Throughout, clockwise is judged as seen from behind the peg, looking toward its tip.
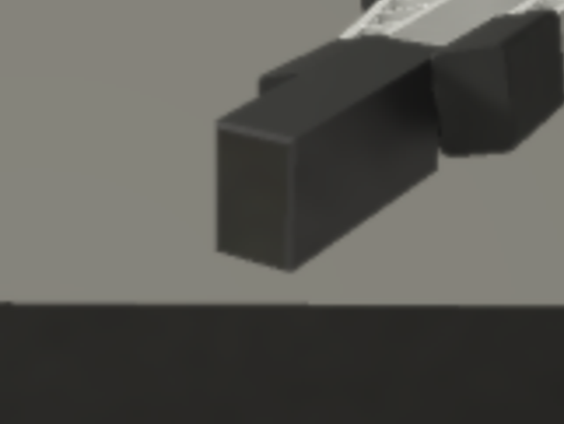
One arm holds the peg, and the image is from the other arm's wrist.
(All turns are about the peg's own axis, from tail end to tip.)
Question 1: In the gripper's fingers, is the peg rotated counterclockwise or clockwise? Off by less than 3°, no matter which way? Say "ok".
Counterclockwise

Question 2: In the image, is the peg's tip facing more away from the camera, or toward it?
Toward
